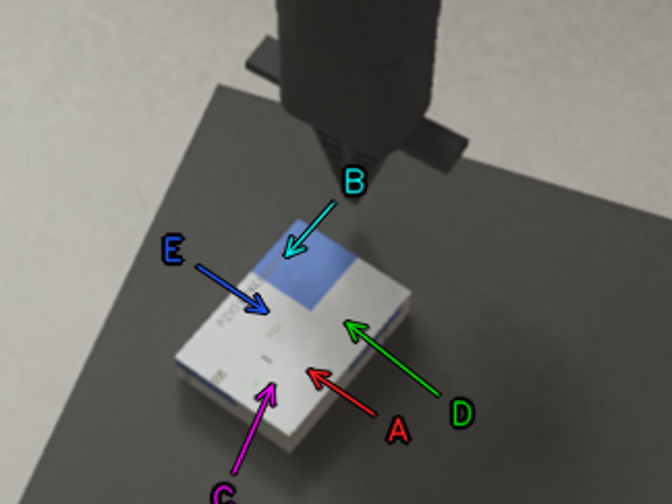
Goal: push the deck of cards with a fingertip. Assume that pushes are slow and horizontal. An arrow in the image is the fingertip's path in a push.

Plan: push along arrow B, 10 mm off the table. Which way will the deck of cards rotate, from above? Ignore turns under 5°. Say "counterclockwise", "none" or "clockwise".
counterclockwise
